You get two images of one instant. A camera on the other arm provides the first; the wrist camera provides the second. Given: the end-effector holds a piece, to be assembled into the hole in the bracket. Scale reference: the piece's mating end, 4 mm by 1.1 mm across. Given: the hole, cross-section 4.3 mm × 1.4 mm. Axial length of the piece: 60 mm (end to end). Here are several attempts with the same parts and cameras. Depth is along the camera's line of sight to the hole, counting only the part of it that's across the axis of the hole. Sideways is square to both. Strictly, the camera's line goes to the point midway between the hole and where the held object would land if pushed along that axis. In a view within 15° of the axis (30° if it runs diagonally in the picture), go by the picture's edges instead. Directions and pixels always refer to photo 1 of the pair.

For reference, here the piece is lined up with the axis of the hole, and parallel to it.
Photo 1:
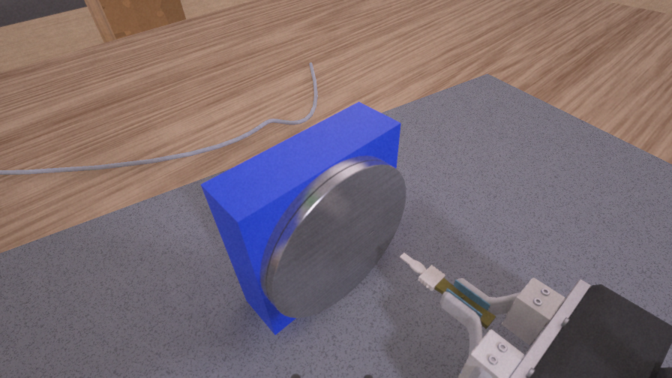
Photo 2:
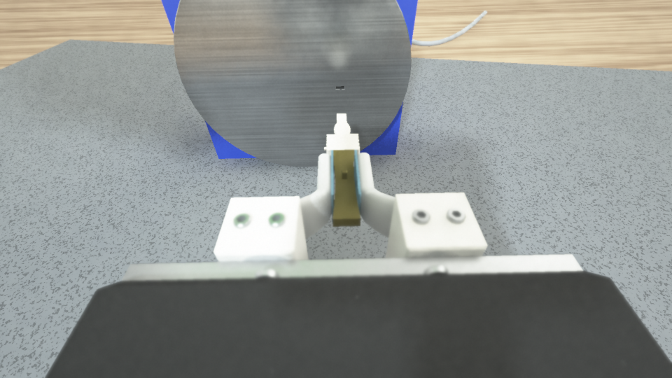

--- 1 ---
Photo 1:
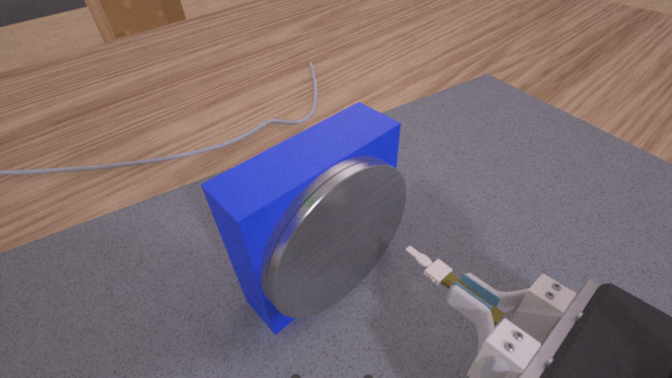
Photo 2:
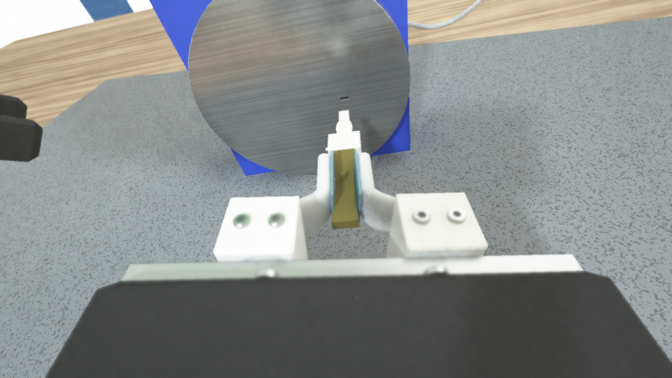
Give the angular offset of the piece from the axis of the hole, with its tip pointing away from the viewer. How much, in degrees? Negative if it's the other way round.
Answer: 1

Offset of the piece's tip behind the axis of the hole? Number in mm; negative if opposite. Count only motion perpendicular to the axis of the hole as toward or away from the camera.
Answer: -7.9

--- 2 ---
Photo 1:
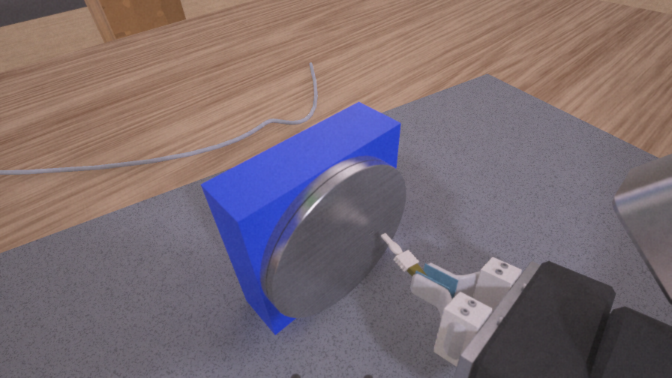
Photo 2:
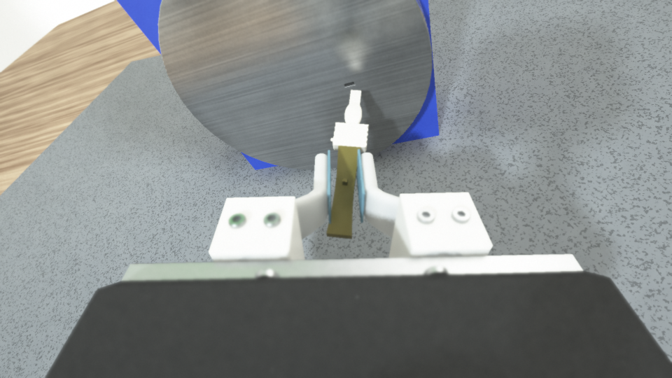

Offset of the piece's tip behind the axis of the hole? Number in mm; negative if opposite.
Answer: 0.9

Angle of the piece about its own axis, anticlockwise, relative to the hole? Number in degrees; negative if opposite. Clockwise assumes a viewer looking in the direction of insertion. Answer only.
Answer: -17

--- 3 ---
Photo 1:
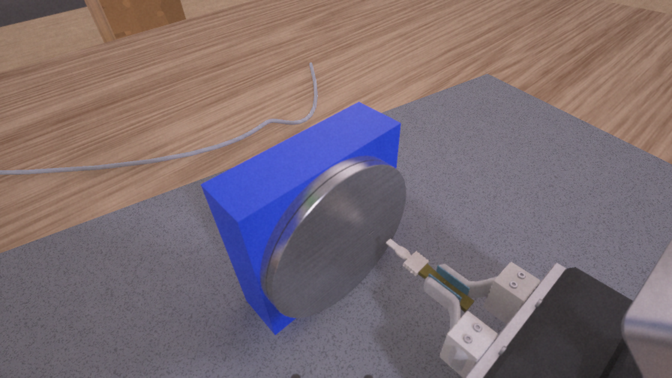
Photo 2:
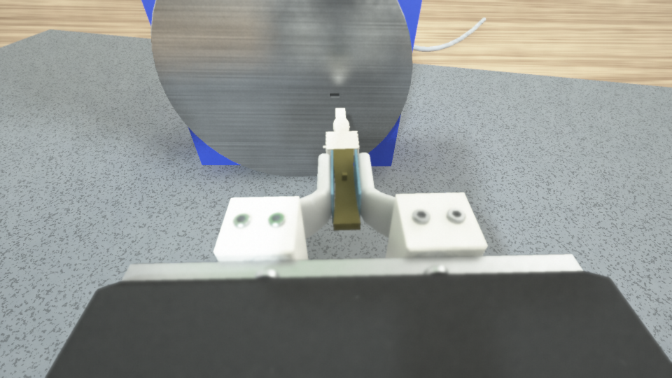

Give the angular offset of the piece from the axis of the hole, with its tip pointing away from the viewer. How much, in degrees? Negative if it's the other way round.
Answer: -4

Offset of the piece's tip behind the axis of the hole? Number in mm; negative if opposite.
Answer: 1.4
